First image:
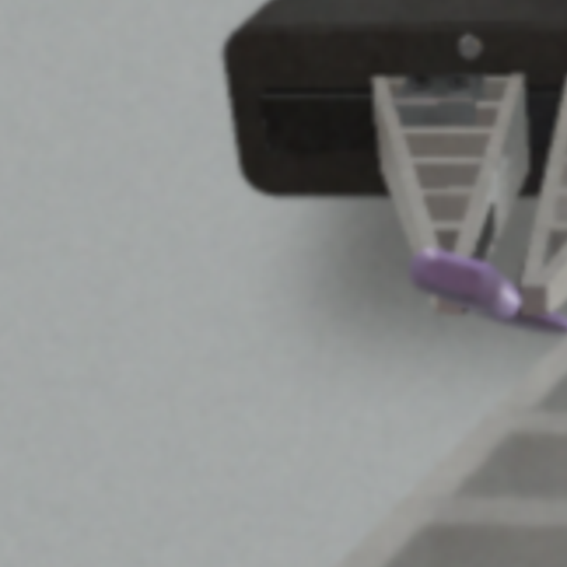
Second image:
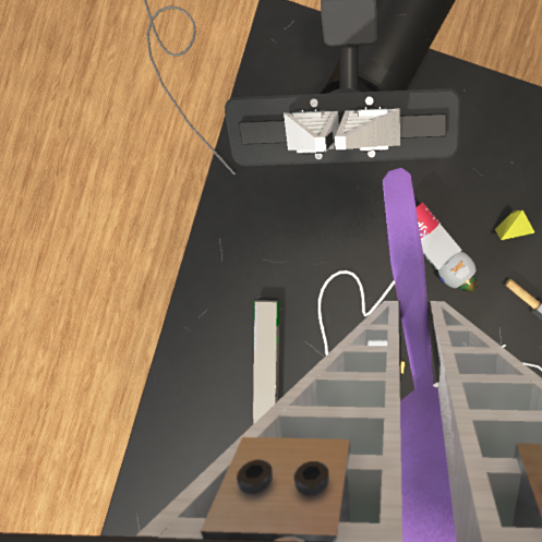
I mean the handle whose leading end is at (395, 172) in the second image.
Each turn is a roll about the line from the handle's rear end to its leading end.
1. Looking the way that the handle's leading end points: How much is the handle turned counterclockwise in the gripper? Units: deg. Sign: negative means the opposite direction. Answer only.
16

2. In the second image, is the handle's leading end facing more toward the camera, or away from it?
away

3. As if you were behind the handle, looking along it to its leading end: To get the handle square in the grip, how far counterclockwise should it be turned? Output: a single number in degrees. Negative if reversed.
-16

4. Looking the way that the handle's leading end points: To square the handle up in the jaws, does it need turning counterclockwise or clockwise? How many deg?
clockwise, 16°
